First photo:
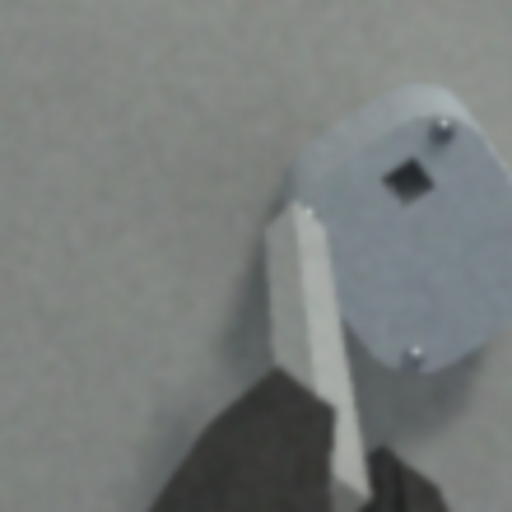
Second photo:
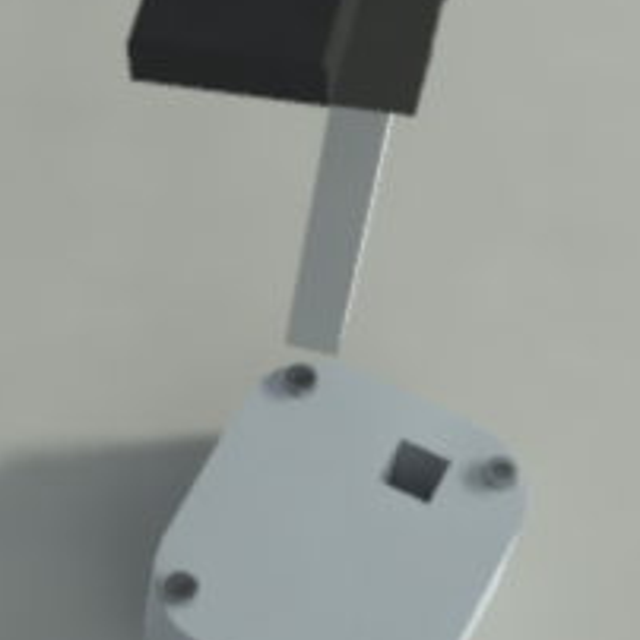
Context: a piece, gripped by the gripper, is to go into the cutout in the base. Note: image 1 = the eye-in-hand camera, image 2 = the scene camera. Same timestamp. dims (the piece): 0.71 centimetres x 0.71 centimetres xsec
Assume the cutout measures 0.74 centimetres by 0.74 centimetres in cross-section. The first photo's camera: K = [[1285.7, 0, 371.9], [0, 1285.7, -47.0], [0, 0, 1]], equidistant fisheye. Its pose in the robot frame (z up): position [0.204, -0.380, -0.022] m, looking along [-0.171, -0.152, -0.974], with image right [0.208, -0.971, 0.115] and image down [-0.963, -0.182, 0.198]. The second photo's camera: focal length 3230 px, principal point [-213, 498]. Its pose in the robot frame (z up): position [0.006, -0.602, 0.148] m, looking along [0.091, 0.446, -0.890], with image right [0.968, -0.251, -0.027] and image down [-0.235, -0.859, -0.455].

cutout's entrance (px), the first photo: [408, 182]
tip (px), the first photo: [294, 227]
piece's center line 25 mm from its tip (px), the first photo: [302, 293]
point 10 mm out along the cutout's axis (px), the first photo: [416, 204]
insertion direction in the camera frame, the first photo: [-0.11, -0.20, 0.97]
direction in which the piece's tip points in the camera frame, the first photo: [-0.10, -0.21, 0.97]
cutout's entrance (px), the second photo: [415, 471]
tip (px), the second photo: [316, 328]
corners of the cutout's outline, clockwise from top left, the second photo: [401, 437], [452, 461], [428, 504], [377, 480]
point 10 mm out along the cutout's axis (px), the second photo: [426, 435]
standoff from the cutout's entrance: 9 mm
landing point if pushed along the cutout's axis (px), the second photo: [308, 361]
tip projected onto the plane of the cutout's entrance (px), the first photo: [291, 207]
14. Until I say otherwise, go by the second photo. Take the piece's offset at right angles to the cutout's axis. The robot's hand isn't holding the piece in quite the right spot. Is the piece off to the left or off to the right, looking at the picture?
It's off to the left.
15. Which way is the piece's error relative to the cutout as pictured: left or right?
Left
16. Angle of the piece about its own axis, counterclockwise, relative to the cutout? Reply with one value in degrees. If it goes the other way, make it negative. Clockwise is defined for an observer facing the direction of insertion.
+13
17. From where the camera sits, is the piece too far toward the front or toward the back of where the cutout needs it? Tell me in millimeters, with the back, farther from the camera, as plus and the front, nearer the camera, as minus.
+12 mm
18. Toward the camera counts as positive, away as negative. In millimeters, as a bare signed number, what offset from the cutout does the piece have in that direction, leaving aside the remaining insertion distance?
-12
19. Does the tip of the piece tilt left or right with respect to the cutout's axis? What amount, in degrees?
1° right
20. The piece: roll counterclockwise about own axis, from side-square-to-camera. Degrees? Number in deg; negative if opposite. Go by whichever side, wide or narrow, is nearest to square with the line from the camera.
-3
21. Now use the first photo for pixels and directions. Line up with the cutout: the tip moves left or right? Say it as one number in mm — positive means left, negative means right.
-21
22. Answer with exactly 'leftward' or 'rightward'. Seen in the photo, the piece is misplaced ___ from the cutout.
leftward
